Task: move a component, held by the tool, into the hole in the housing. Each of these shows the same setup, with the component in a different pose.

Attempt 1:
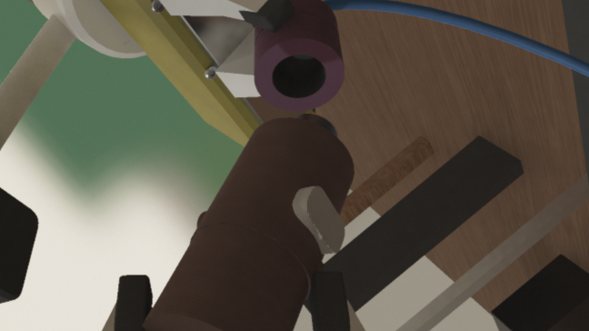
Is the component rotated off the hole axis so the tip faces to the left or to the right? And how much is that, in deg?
right, 20°
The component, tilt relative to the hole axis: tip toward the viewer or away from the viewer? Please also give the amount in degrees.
away, 4°

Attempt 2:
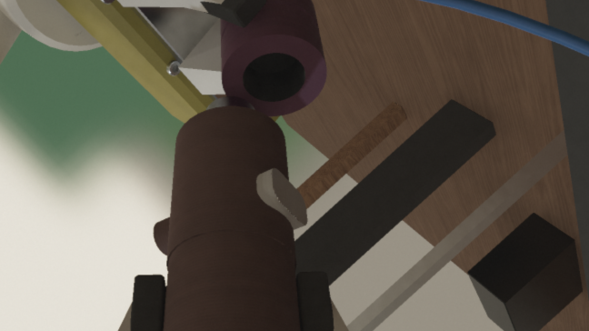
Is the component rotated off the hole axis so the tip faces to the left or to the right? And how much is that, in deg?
right, 1°
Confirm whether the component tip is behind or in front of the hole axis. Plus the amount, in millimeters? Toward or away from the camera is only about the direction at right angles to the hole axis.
behind, 10 mm
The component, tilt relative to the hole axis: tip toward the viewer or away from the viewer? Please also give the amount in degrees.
0°

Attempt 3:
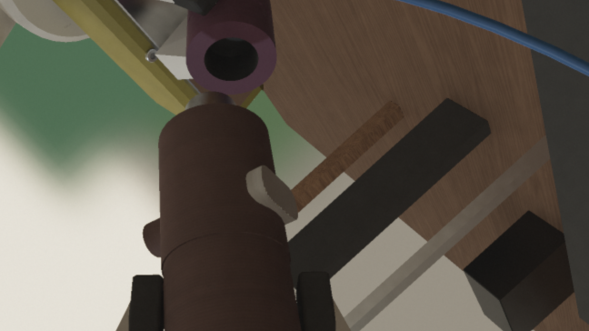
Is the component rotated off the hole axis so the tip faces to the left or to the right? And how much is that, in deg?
left, 4°
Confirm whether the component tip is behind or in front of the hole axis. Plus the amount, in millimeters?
in front, 2 mm
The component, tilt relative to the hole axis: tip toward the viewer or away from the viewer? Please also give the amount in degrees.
toward, 3°

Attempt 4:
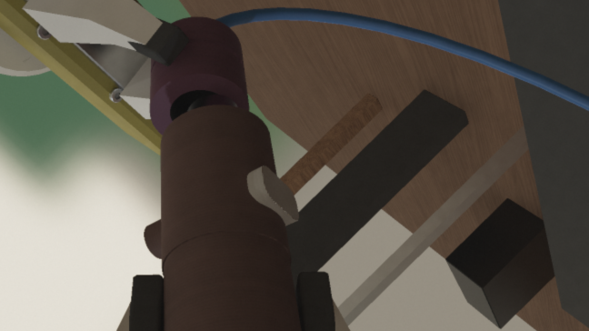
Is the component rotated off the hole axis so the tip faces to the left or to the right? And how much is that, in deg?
left, 1°
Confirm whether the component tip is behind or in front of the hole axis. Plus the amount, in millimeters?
0 mm
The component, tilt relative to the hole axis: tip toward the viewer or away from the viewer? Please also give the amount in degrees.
toward, 1°

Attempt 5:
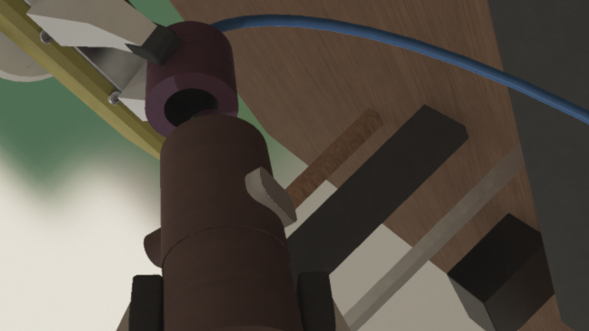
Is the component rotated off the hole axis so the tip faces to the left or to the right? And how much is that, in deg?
left, 2°
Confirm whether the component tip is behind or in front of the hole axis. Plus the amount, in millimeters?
in front, 1 mm
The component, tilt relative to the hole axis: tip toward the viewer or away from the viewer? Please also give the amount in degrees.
away, 4°

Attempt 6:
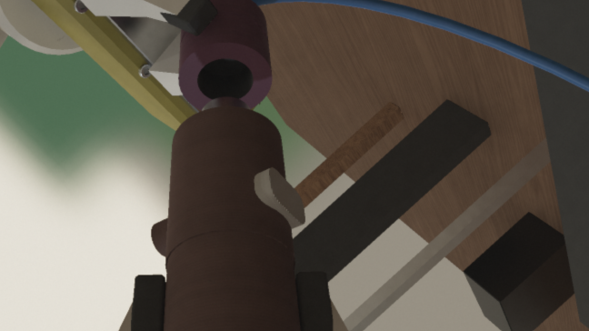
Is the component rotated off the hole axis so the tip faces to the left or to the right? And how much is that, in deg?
0°
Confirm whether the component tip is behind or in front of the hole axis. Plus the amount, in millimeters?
0 mm
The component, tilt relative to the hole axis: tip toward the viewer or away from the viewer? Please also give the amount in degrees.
0°

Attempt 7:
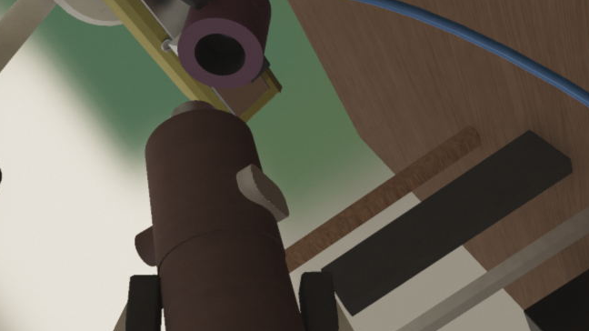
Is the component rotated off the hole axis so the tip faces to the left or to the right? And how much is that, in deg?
left, 18°
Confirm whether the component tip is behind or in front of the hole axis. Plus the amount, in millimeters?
in front, 2 mm
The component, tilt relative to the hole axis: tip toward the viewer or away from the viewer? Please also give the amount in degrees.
away, 5°

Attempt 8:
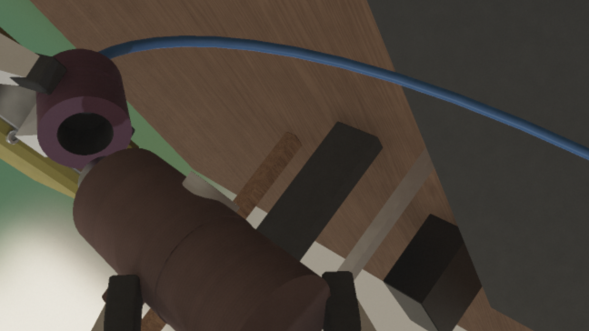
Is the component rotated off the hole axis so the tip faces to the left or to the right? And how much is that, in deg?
left, 25°
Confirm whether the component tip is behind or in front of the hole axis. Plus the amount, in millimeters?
behind, 1 mm
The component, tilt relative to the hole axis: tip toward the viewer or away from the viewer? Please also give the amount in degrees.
away, 11°
